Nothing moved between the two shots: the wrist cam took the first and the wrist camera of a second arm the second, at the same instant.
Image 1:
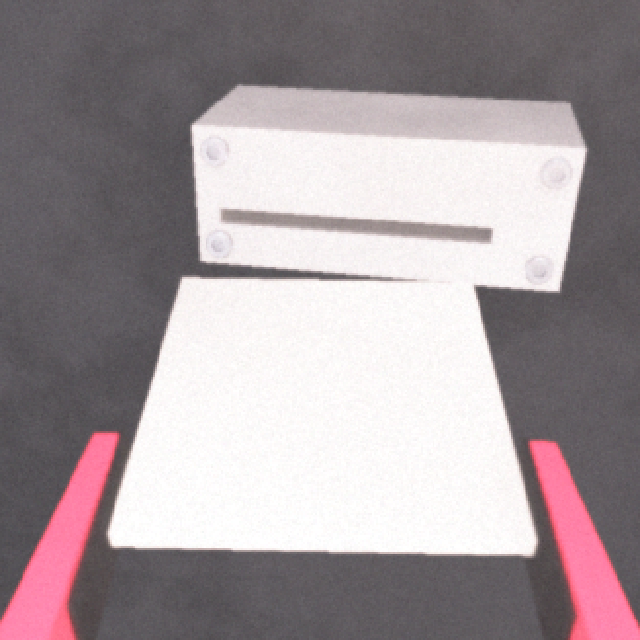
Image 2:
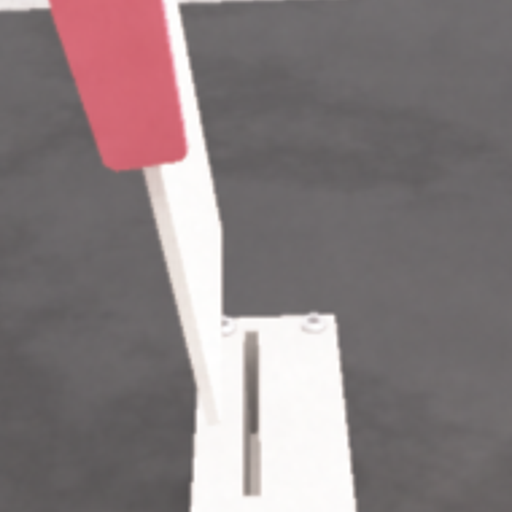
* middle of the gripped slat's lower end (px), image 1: [326, 285]
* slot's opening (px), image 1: [353, 225]
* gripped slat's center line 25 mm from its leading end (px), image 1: [325, 346]
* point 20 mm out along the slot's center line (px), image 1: [341, 256]
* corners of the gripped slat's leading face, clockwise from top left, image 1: [182, 277], [471, 282], [470, 293], [183, 288]
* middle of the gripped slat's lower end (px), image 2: [214, 321]
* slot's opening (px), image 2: [251, 405]
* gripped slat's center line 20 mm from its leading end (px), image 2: [198, 244]
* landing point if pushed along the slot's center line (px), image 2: [221, 399]
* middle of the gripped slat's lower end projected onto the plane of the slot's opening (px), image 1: [339, 252]
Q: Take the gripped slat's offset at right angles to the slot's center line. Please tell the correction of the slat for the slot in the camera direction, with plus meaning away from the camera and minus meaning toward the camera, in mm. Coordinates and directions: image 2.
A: -3.5 mm
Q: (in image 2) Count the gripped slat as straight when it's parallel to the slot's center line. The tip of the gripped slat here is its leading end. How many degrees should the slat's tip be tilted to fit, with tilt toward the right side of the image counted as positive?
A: -6°
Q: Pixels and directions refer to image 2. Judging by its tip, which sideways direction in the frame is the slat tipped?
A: Right
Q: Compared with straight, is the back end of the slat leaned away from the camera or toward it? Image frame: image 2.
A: Toward the camera
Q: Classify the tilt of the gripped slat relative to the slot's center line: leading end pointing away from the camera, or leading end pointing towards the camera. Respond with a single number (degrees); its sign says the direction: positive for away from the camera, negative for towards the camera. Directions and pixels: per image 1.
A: -2
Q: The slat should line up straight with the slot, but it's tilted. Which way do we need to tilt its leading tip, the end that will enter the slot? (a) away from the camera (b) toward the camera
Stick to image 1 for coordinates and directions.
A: a
